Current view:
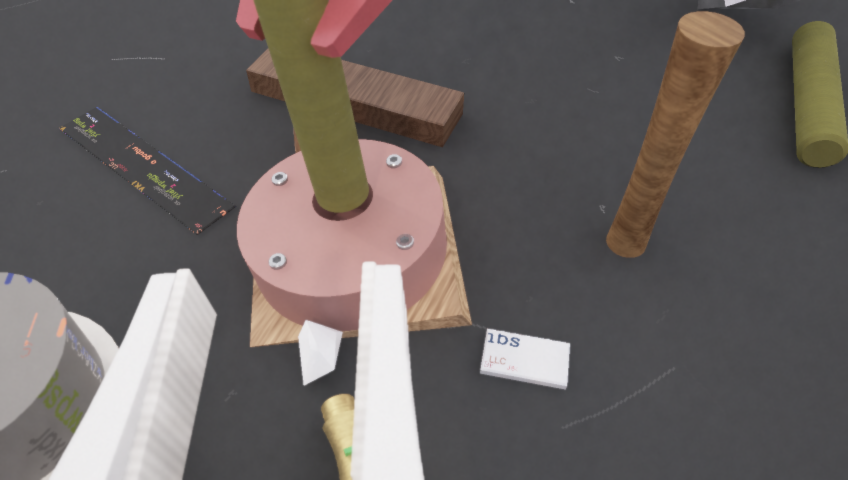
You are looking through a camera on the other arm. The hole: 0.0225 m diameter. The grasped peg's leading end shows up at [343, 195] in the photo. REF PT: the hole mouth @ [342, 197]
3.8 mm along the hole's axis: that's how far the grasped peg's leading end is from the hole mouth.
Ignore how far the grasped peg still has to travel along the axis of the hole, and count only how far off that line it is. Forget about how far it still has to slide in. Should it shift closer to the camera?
No

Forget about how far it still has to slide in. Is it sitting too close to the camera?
Yes

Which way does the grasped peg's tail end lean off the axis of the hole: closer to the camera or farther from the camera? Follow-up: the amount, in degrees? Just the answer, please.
closer, 1°

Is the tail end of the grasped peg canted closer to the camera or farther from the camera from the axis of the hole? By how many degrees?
closer, 1°

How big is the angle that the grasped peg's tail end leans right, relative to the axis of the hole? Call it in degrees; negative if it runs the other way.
0

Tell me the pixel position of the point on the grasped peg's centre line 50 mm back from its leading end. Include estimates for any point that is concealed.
[313, 83]

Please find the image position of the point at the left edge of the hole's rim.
[312, 205]

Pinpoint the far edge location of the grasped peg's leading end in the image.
[339, 181]

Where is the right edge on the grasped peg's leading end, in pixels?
[363, 190]

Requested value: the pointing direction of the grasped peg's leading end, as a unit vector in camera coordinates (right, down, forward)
[0.09, 0.60, 0.79]

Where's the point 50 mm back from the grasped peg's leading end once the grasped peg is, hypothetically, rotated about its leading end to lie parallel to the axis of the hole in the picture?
[311, 81]

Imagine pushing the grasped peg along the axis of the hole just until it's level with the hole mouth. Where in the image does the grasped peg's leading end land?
[345, 203]
